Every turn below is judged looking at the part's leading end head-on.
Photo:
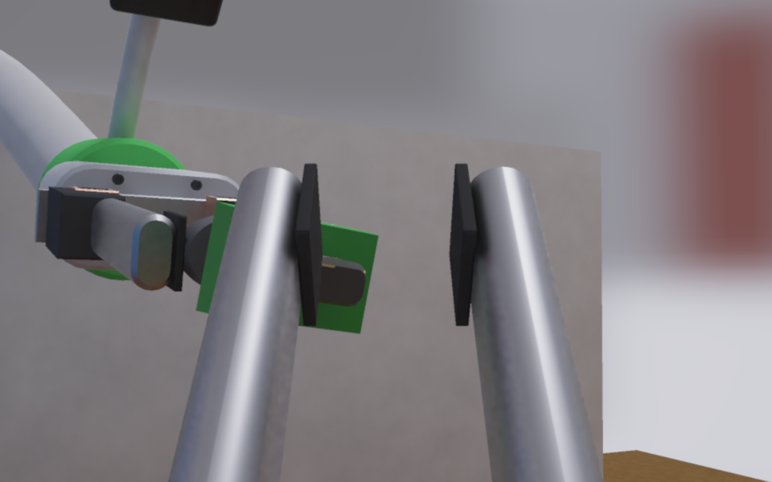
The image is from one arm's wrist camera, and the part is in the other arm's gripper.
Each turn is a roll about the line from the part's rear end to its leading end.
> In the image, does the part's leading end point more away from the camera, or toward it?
toward
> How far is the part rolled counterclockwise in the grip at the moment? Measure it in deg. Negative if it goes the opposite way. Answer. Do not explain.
-7
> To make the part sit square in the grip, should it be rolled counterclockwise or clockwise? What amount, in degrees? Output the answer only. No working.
7 degrees counterclockwise
